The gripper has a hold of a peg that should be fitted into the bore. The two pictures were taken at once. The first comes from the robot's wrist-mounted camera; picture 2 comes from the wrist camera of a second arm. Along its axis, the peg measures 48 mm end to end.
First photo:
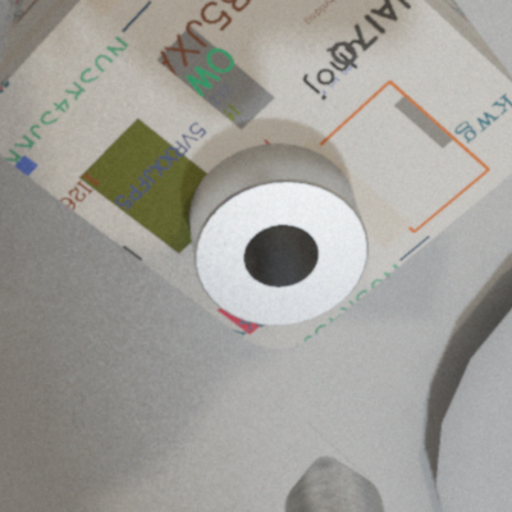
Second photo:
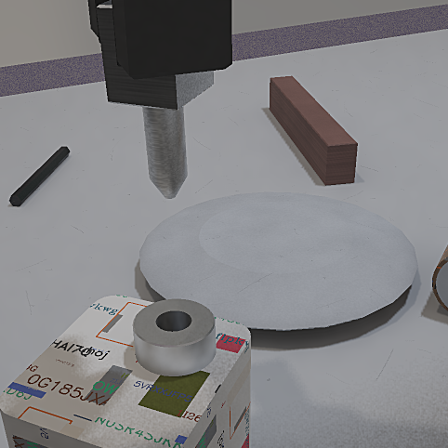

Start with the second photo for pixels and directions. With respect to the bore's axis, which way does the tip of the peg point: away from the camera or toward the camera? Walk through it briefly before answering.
If it were straight, the peg would be seen about 65° from end-on
It's seen about 63° from end-on
Its tail end leans 65 - 63 = 2° toward the camera, so its tip points away from the camera
Answer: Away
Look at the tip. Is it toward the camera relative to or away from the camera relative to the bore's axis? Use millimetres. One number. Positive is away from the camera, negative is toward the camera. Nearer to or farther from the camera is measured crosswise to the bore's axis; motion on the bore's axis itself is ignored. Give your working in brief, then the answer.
The second photo: tip at [170, 196], bore at [173, 320]
The first photo: tip at [325, 466], bore at [281, 256]
Let g be the gap along the axis, d the offset away from the second photo's camera, and s the offset to the right in the second photo
s ≈ 1.1 mm
In the second photo it looks 31.8 mm out along the axis: 0.82 g + 0.57 d = 31.8
In the first photo it looks -0.3 mm across the axis (right is positive): 0.89 d - 0.46 s = -0.3
Solving: g = 38.6 mm, d = 0.2 mm
Answer: +0.2
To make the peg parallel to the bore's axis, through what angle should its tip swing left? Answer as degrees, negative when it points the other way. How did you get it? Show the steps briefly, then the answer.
Tip at [170, 196]
30 mm back along its center line: [160, 80]
If it were straight, that would be at [162, 79]
The difference has a component of 2.2 px left
At about 4.29 px/mm, that's 2.2 / 4.29 = 0.5 mm
Its tail end leans asin(0.5 / 30) = 1° that way, so its tip points right
Answer: +1
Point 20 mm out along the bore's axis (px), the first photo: [301, 347]
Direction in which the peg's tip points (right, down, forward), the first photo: [0.06, -0.45, 0.89]
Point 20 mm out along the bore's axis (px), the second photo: [169, 260]
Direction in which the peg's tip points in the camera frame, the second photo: [0.08, 0.84, 0.54]
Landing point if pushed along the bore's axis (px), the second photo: [177, 320]
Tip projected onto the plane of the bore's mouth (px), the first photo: [280, 263]
